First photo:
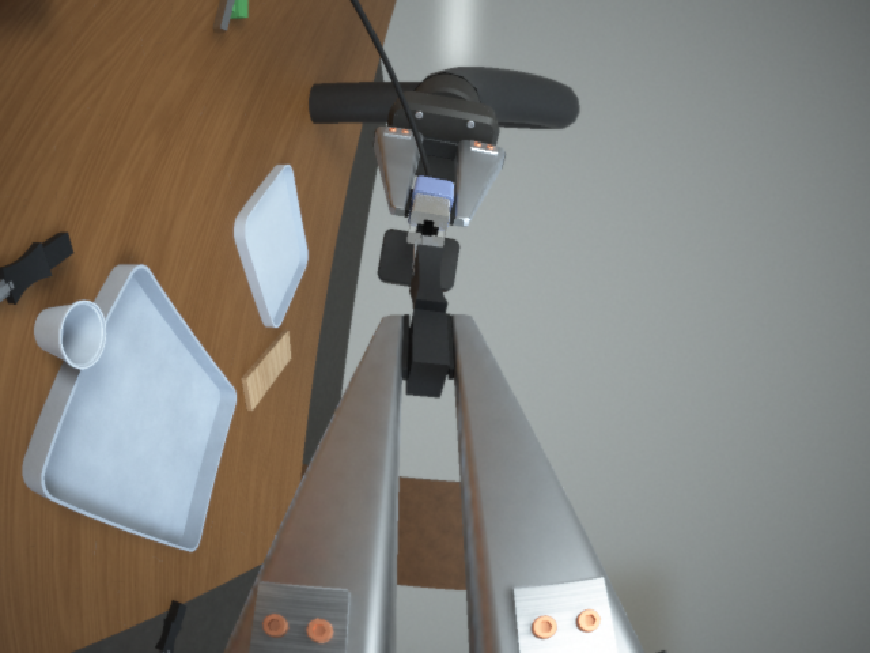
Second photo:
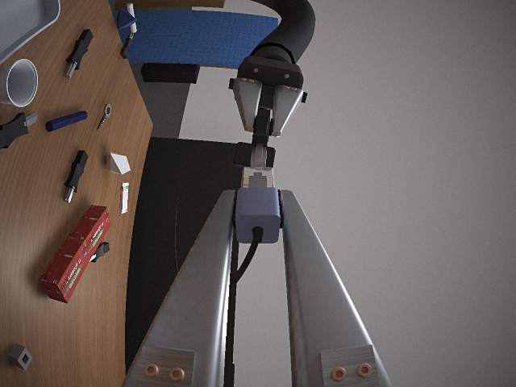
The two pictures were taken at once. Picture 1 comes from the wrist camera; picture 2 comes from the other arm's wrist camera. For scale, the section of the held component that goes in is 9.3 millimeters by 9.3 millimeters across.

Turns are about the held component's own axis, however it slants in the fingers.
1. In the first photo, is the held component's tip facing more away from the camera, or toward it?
away
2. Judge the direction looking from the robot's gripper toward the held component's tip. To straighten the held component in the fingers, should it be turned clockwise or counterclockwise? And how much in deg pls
counterclockwise, 10 degrees
